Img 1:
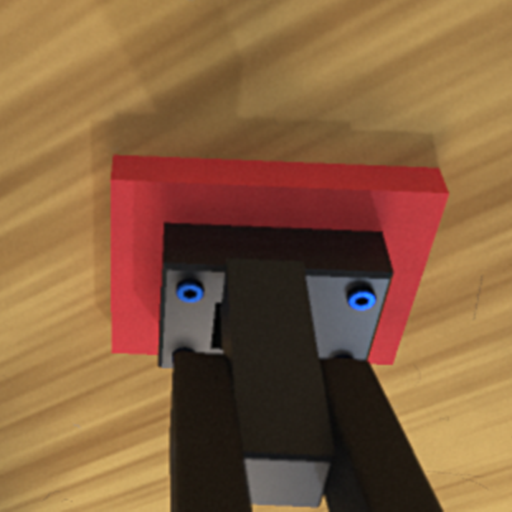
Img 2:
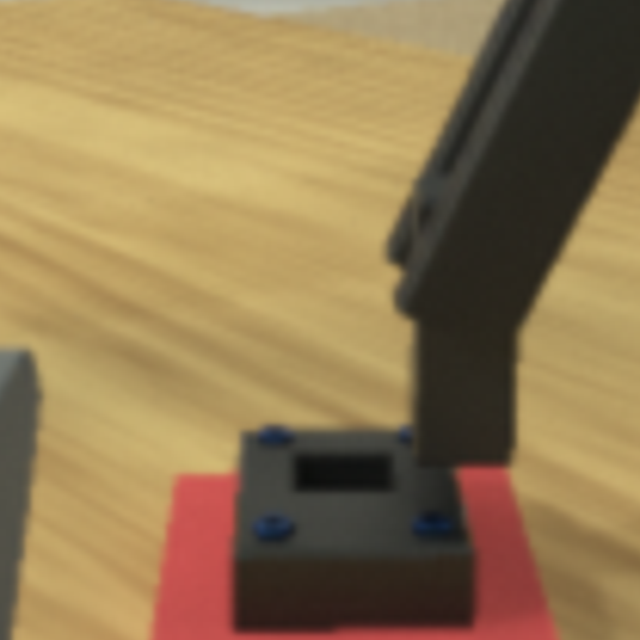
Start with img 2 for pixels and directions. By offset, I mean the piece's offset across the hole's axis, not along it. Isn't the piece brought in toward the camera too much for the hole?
No
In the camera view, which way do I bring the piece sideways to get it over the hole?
To the left
